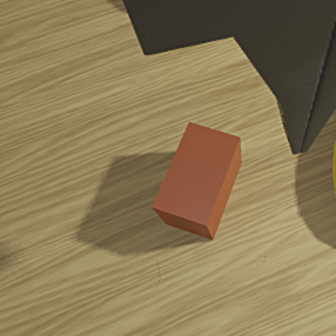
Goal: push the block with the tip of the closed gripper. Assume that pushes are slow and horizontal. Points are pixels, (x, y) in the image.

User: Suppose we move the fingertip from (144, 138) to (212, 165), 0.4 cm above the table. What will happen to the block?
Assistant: It slides, and turns clockwise by about 35° (seen from above).
